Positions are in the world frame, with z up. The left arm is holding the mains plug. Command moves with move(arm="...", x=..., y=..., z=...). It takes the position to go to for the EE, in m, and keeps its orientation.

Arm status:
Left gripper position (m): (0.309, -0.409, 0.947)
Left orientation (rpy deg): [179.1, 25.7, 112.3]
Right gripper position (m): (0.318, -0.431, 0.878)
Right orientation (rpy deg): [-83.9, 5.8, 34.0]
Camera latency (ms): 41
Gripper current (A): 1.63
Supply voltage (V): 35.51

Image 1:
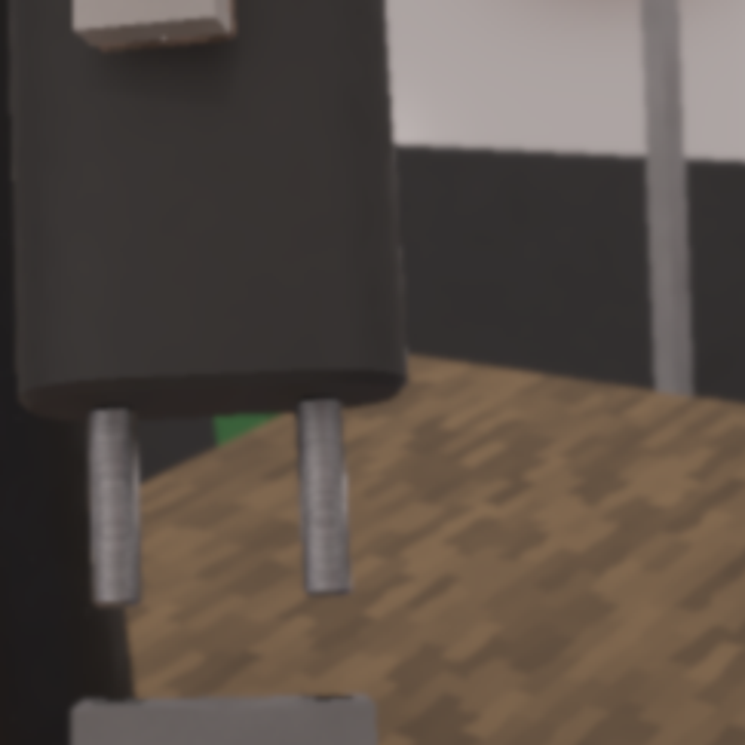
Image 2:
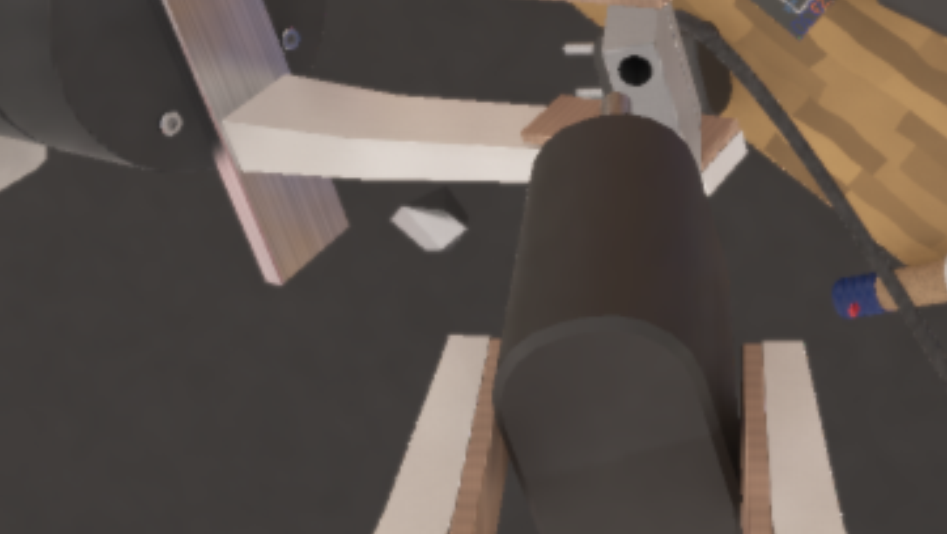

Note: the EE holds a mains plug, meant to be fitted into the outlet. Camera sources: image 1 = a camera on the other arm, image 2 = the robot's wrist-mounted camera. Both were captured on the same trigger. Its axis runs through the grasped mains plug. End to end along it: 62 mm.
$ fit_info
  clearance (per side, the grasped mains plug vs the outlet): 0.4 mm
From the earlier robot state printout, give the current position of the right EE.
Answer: (0.318, -0.431, 0.878)
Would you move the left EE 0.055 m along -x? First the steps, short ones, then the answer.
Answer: Now at (0.309, -0.409, 0.947)
Move by (-0.055, 0.000, 0.000)
x: 0.309 - 0.055 = 0.254
y: -0.409 + 0.000 = -0.409
z: 0.947 + 0.000 = 0.947
Final answer: move(arm="left", x=0.254, y=-0.409, z=0.947)
